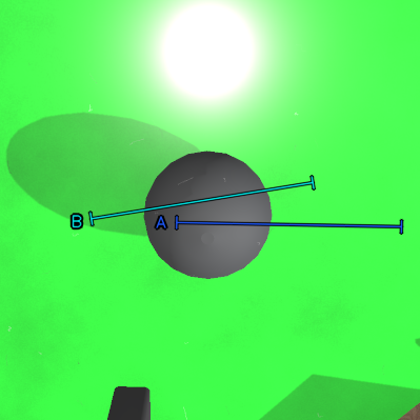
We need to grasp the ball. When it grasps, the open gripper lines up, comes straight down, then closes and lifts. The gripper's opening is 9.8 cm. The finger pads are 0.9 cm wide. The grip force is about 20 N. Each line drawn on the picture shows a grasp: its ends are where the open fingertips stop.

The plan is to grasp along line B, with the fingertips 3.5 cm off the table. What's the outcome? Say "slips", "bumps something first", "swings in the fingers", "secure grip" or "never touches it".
secure grip
